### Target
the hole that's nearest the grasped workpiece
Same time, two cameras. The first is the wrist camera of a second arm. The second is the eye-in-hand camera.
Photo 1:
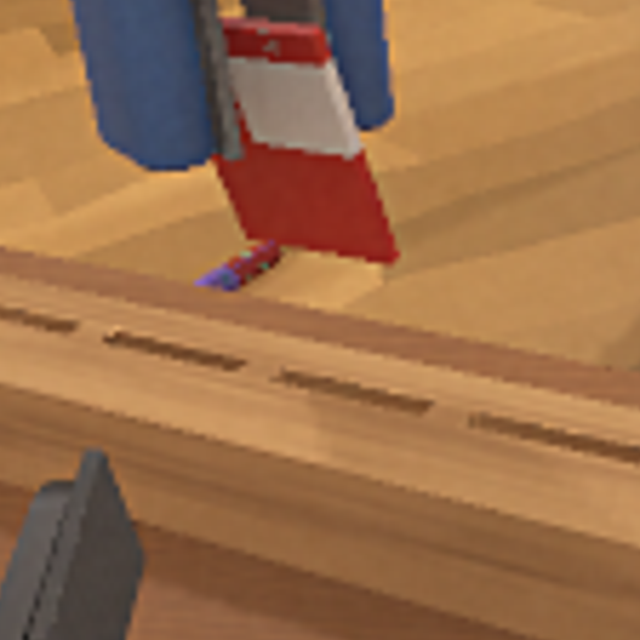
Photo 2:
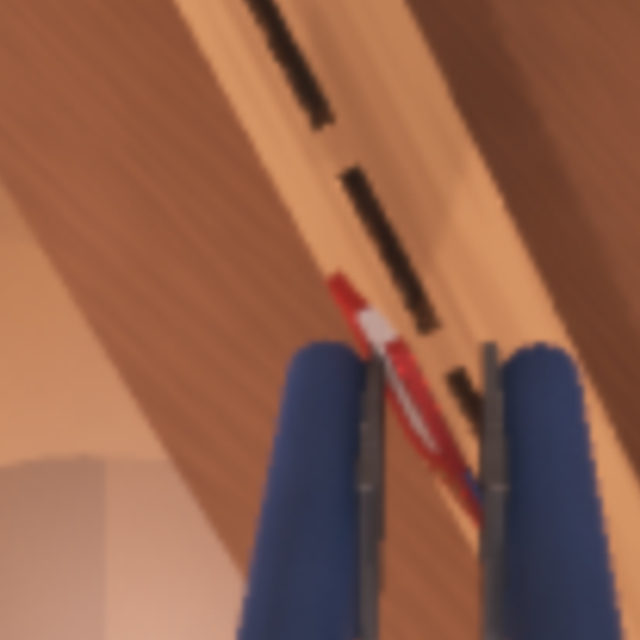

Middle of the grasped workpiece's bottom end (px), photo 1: (321, 248)
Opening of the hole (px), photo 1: (350, 390)
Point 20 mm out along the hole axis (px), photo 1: (319, 254)
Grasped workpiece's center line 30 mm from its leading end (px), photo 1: (239, 37)
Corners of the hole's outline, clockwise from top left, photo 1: (268, 379), (283, 368), (435, 402), (422, 414)
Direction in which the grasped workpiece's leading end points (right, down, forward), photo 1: [0.18, 0.66, 0.73]
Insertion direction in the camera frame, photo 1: [0.09, 0.78, 0.61]
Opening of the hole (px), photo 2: (391, 252)
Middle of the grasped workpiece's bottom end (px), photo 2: (374, 356)
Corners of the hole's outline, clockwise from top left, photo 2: (337, 175), (359, 164), (443, 326), (421, 337)
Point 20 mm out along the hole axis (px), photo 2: (405, 307)
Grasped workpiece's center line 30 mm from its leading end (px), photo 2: (443, 438)
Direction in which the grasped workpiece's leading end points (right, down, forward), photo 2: [-0.25, -0.28, 0.93]
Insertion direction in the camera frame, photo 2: [-0.08, -0.37, 0.92]
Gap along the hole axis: 16.9 mm
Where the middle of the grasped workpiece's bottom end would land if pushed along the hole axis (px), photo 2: (365, 307)
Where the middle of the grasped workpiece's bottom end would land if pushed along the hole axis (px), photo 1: (346, 360)

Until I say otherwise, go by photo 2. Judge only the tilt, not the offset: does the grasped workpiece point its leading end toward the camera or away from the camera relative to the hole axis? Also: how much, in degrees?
Away, 3°

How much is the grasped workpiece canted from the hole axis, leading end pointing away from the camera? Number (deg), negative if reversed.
3

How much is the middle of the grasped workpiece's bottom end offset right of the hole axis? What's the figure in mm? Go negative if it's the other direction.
-4.9

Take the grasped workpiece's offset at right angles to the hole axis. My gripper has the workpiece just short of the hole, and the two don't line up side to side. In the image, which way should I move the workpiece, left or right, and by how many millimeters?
Right, 4.9 mm

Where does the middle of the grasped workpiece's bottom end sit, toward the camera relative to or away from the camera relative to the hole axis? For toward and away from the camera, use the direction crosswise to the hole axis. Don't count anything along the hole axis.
Away

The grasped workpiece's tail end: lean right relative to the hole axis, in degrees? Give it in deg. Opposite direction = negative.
11

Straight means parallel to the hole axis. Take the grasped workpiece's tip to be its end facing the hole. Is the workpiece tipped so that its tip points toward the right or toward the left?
Its tip points toward the left.

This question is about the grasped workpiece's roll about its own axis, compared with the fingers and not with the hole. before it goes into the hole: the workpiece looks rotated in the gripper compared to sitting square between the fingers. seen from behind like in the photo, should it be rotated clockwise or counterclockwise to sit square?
clockwise

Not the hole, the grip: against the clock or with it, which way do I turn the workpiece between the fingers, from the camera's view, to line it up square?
with
